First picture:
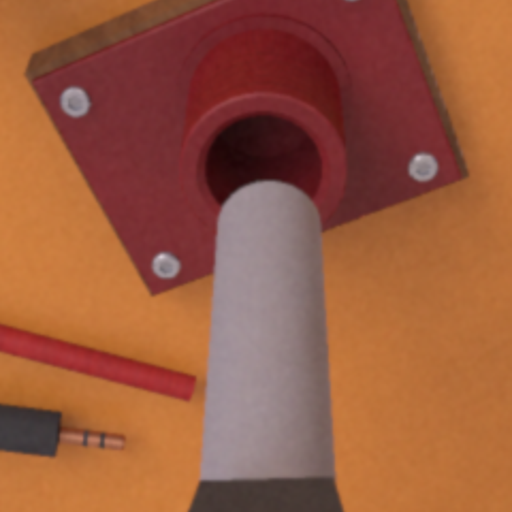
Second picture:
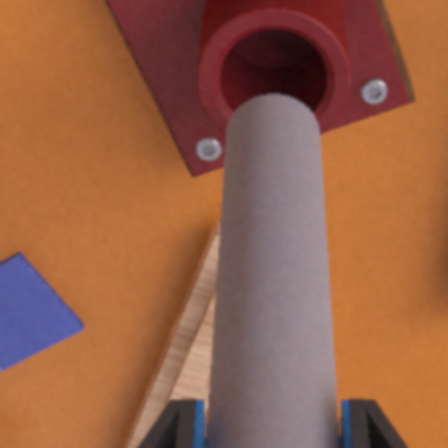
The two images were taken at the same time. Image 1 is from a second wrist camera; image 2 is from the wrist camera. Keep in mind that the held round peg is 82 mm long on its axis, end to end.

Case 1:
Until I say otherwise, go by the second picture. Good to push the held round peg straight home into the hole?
Yes. It's lined up and straight, so push it straight in.
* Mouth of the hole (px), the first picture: (263, 174)
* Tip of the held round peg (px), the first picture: (269, 228)
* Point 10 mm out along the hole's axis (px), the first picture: (263, 205)
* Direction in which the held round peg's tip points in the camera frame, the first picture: [0.00, -0.62, 0.79]
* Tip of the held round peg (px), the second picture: (273, 137)
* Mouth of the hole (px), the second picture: (273, 83)
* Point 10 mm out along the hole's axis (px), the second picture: (273, 112)
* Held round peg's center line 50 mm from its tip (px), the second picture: (272, 339)
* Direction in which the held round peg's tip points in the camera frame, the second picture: [0.00, -0.62, 0.79]
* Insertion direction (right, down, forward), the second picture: [0.00, -0.62, 0.79]
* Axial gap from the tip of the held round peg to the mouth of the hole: 16.5 mm
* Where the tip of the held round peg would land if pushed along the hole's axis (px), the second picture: (273, 88)
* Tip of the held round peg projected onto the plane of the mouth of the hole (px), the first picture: (269, 174)
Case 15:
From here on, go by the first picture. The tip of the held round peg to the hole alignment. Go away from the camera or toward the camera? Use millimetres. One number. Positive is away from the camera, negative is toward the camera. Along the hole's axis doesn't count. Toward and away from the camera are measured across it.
0.0
